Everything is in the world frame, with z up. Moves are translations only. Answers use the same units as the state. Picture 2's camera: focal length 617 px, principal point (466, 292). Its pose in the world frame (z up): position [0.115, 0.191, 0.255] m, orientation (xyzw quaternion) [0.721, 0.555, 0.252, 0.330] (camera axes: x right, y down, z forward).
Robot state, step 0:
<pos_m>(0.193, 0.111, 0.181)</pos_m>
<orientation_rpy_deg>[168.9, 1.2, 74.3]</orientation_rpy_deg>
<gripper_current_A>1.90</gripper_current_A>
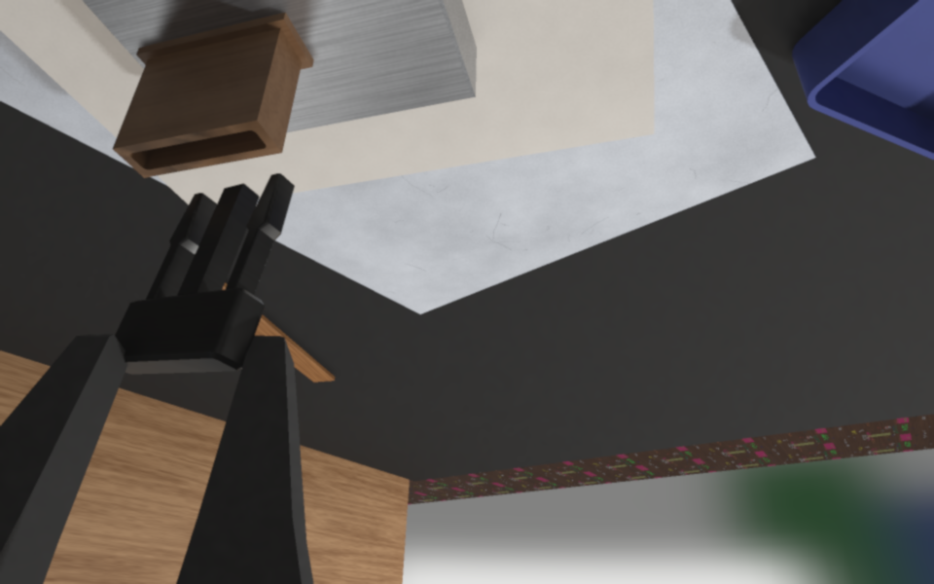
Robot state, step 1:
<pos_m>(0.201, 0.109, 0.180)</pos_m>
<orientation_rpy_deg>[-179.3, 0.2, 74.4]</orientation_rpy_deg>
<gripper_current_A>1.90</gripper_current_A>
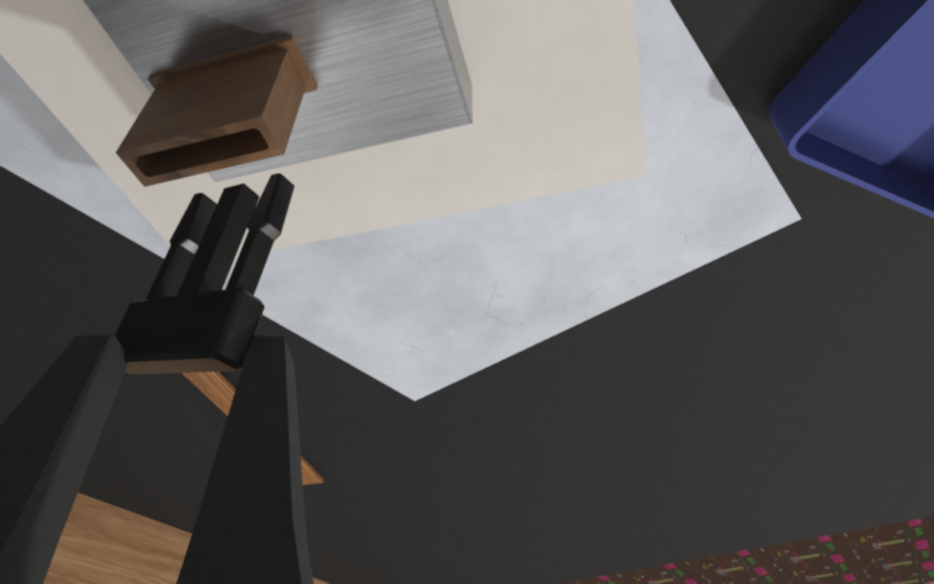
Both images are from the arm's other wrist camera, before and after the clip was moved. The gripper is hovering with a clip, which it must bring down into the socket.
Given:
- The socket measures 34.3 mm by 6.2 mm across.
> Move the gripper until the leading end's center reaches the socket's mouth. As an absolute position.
(0.193, 0.100, 0.172)
